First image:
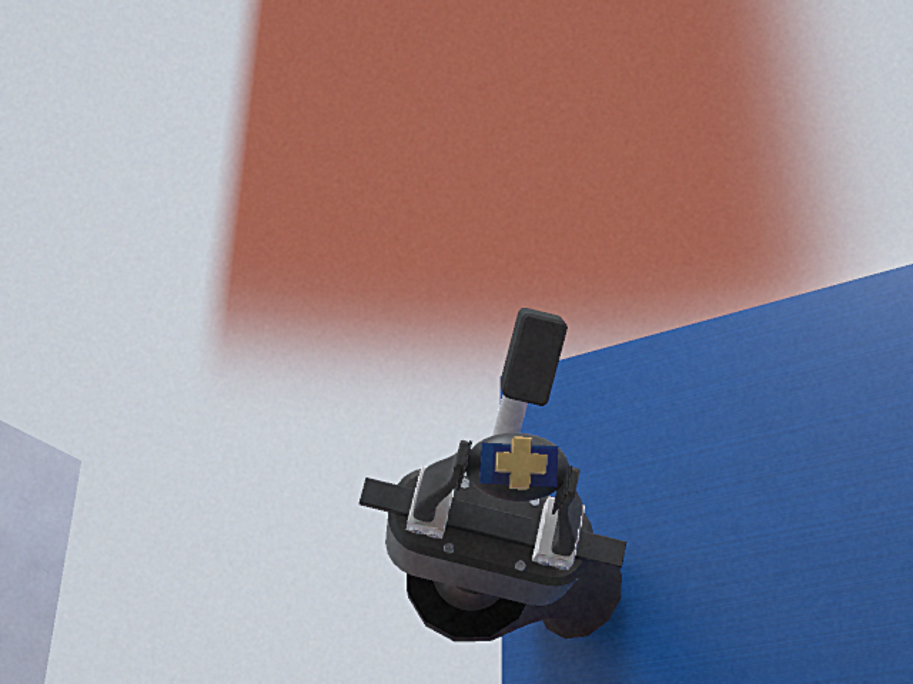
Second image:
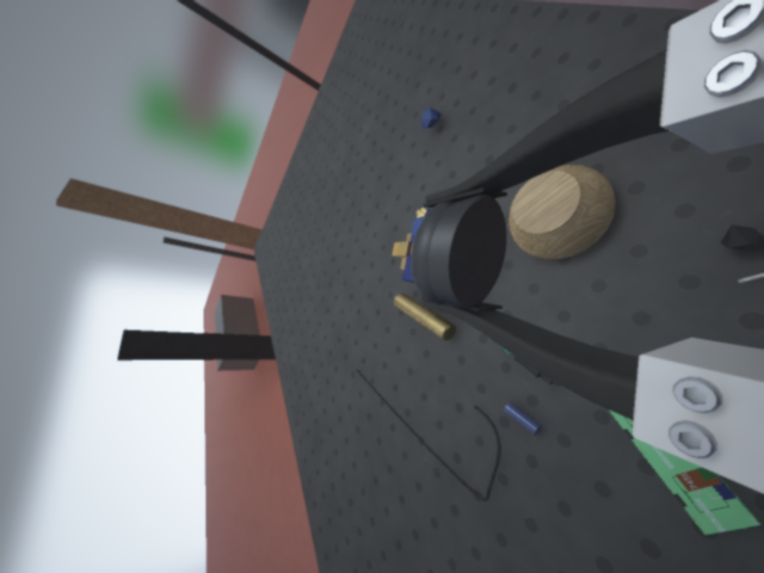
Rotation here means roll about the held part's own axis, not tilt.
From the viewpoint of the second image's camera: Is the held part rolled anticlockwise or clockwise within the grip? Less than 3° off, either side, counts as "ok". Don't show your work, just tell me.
Clockwise
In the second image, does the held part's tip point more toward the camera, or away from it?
Away
